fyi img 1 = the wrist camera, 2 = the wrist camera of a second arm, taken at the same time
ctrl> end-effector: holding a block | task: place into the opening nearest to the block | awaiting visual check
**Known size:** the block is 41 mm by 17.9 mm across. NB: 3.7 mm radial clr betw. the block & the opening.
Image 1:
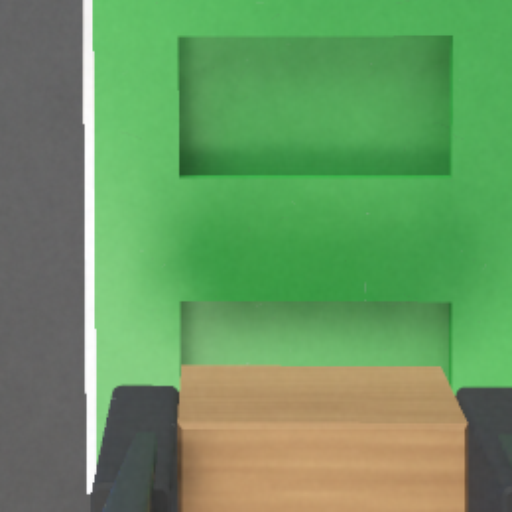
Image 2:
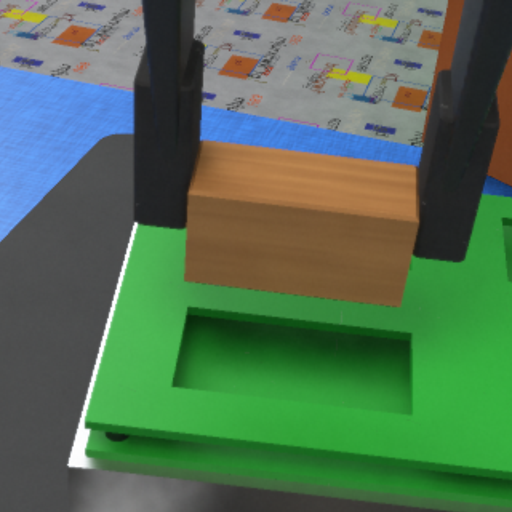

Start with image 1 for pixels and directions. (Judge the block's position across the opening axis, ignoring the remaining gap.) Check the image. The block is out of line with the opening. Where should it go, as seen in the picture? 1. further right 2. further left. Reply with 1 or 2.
1
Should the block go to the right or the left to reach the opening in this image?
The right
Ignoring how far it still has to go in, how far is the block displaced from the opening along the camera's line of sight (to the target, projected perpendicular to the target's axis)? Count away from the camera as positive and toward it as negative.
-2.1 mm
